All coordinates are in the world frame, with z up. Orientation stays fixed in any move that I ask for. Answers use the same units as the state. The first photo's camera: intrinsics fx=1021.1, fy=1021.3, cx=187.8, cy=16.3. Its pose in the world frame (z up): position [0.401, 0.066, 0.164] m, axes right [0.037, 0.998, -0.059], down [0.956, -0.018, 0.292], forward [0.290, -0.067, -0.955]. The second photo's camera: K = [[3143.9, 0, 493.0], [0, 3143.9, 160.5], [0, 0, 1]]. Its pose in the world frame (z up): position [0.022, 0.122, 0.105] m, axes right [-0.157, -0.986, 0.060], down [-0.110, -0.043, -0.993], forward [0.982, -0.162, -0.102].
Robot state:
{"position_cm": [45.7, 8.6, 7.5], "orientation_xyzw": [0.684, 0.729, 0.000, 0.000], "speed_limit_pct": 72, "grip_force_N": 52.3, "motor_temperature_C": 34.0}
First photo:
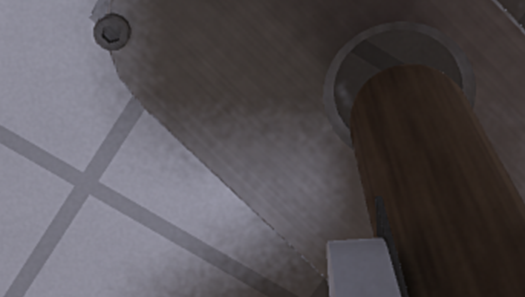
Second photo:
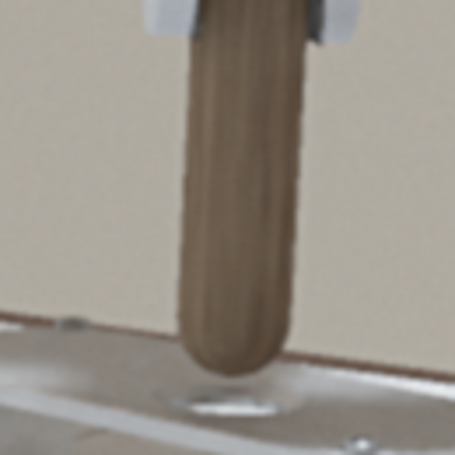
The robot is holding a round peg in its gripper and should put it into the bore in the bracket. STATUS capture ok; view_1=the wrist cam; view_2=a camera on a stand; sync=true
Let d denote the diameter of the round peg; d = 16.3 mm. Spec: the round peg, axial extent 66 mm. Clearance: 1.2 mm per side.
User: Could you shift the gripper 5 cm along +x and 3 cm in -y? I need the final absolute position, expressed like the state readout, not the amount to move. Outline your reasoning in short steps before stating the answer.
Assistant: Now at [45.7, 8.6, 7.5]
Move by [5.0, -3.0, 0.0]
x: 45.7 + 5.0 = 50.7
y: 8.6 - 3.0 = 5.6
z: 7.5 + 0.0 = 7.5
Answer: [50.7, 5.6, 7.5]
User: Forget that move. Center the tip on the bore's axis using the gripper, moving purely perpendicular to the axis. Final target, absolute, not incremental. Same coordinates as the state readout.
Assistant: [45.7, 8.6, 7.5]
